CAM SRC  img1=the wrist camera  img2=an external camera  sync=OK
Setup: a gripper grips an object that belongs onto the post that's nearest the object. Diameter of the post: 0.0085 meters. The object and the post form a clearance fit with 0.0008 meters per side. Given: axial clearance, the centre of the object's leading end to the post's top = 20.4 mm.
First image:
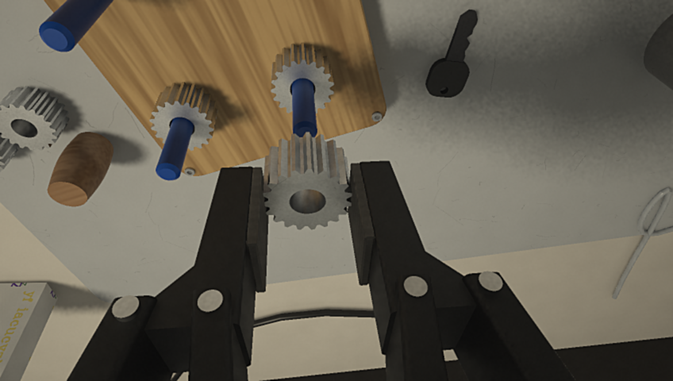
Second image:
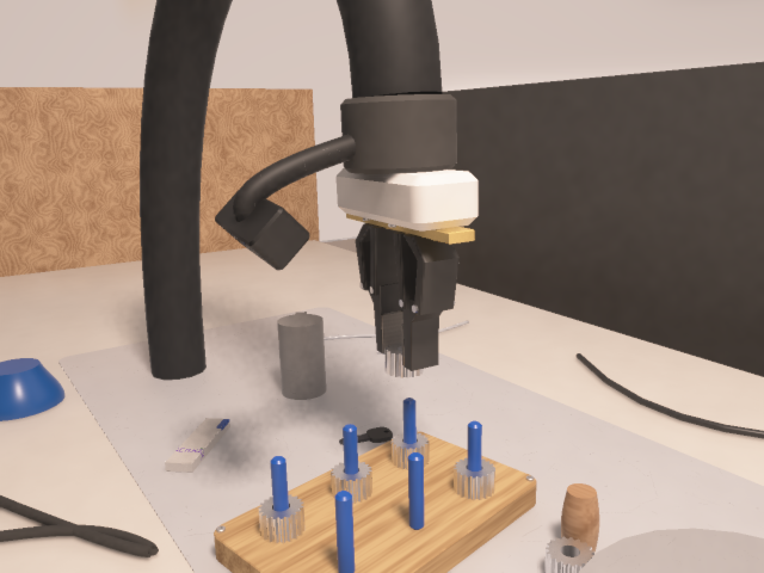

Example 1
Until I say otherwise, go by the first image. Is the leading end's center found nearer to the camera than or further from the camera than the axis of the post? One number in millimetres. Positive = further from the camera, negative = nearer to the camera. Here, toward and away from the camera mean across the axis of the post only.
-3

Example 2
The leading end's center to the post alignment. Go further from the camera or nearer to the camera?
further

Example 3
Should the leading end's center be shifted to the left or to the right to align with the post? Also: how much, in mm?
0 mm

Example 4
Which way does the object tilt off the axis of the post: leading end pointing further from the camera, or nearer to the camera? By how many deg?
2° nearer

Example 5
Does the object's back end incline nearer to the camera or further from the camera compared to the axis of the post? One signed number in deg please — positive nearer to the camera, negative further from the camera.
-2

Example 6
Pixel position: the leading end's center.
[306, 165]

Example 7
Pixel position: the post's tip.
[305, 133]

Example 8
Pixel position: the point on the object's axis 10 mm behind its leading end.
[307, 189]

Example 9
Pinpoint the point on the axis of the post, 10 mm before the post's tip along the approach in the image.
[306, 152]

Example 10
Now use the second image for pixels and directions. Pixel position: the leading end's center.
[404, 371]

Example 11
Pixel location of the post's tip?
[409, 399]

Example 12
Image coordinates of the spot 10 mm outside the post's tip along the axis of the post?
[409, 385]

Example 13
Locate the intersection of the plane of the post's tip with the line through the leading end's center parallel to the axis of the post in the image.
[404, 400]

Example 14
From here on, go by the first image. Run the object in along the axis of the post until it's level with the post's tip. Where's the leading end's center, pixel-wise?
[304, 125]

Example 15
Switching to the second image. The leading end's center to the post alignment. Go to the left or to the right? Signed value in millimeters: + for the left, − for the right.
-3

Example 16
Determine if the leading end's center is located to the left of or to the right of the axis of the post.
left
